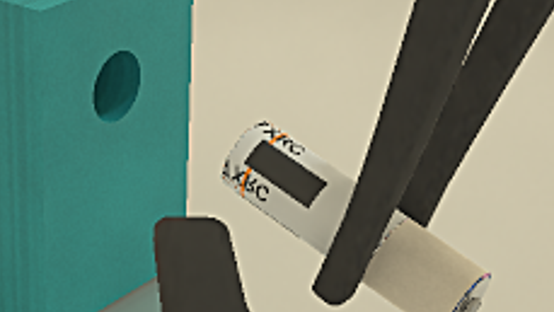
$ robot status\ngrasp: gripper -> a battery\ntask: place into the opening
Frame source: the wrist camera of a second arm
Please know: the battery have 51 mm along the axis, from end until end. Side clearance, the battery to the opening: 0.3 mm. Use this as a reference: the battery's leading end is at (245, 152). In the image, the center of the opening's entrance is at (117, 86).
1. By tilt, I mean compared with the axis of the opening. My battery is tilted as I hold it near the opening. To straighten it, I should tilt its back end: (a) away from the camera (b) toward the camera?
b
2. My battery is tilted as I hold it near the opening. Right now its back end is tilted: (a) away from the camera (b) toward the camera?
a
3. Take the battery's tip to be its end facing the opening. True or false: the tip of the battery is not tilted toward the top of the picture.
False
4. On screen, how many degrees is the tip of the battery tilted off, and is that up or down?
16.0°, up
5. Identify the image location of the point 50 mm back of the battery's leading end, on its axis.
(467, 307)
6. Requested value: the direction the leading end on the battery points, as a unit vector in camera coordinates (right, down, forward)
[-0.72, -0.55, 0.43]
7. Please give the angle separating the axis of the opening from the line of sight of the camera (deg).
53.8 degrees
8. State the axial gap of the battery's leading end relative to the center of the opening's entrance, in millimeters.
31.1 mm
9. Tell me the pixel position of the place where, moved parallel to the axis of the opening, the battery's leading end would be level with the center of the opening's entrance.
(117, 110)
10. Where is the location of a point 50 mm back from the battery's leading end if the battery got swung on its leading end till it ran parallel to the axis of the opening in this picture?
(491, 232)
